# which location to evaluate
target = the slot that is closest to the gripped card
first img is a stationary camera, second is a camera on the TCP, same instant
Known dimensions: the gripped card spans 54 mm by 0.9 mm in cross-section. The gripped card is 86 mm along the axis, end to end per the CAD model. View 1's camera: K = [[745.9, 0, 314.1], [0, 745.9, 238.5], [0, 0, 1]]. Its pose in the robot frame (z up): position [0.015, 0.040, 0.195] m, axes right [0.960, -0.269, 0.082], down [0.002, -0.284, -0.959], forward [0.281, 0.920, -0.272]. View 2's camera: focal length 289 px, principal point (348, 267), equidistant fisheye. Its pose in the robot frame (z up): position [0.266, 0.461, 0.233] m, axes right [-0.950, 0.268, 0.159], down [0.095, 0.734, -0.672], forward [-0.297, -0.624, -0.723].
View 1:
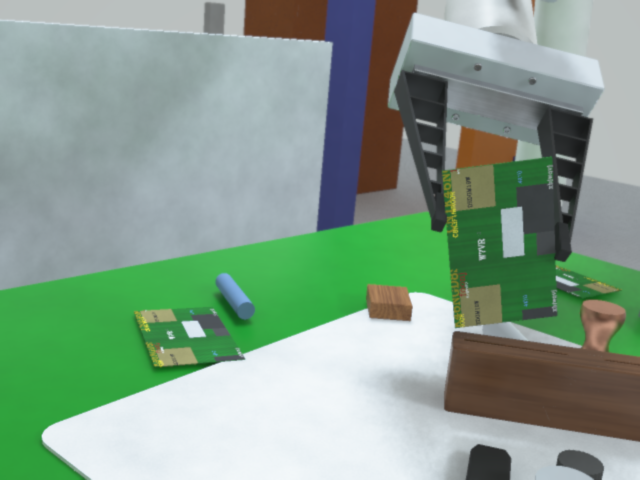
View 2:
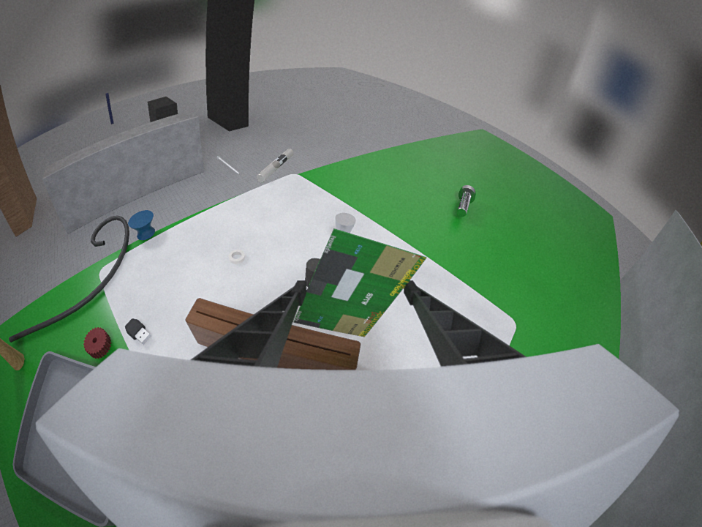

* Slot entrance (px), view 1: (515, 346)
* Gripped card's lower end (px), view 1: (505, 322)
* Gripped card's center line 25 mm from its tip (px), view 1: (503, 278)
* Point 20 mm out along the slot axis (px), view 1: (521, 312)
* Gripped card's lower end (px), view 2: (330, 330)
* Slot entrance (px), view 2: (315, 346)
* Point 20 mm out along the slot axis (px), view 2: (317, 333)
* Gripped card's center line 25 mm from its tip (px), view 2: (342, 310)
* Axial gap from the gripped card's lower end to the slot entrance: 16.1 mm
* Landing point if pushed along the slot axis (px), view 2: (327, 340)
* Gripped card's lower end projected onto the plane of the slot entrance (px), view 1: (501, 350)
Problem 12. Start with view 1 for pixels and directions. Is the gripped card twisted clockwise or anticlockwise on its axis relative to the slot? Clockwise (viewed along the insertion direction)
Anticlockwise
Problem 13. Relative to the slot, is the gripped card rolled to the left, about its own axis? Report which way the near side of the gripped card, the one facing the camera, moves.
No
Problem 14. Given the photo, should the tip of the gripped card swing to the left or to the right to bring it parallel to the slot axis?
Left
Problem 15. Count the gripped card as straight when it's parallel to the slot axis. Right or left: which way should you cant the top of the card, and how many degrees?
Right, 11 degrees
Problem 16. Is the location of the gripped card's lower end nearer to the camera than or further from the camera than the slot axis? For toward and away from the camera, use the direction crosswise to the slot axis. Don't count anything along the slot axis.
Nearer
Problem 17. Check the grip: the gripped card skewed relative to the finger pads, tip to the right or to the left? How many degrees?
Right, 21°
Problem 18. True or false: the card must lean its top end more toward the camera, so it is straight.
False
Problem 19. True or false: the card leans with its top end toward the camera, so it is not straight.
True
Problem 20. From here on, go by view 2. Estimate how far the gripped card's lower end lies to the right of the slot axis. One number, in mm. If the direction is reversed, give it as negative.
8.5
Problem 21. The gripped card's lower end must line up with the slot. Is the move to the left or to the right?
Left
